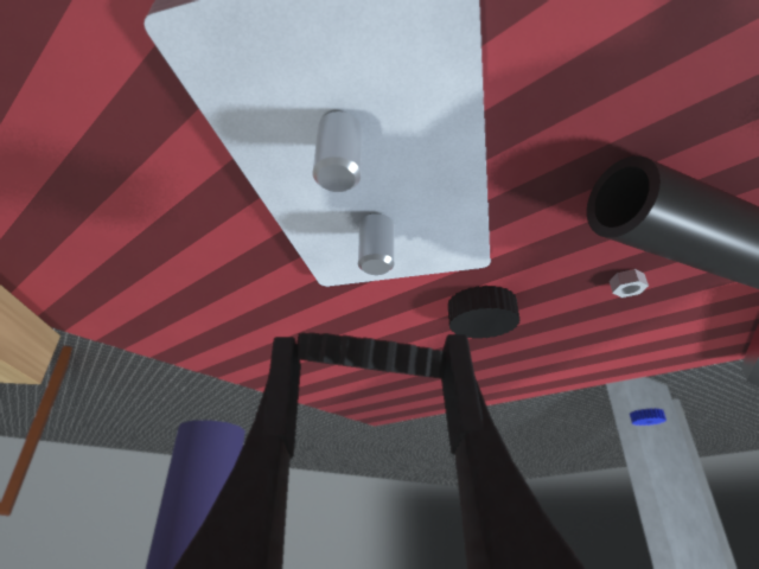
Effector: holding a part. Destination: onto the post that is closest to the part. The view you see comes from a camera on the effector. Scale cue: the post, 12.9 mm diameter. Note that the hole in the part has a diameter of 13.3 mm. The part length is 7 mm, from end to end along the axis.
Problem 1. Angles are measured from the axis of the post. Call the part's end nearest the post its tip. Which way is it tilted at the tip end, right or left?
right
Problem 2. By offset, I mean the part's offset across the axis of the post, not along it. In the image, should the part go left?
No
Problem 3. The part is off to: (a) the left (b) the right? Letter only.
a
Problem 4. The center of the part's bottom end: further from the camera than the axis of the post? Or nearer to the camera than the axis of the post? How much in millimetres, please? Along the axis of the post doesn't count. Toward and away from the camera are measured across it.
14 mm nearer
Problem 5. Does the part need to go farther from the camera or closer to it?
Farther from the camera, by 14 mm.
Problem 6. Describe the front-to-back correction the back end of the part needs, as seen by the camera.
Leaning toward the camera
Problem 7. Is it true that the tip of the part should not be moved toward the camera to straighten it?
Yes
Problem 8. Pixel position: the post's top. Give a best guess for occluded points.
(376, 267)
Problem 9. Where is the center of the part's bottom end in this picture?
(372, 344)
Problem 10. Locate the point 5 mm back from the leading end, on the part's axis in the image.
(369, 361)
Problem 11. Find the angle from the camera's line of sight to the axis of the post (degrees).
57
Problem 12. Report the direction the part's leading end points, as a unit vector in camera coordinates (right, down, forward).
[0.13, -0.97, 0.19]
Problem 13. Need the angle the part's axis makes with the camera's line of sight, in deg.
86
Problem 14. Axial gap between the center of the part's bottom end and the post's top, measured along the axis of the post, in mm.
35 mm
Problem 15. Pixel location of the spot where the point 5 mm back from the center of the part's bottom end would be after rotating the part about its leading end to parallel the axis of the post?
(371, 360)
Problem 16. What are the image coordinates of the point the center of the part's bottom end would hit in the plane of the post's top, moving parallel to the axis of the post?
(374, 243)
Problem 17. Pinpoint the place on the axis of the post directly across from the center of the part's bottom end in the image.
(374, 362)
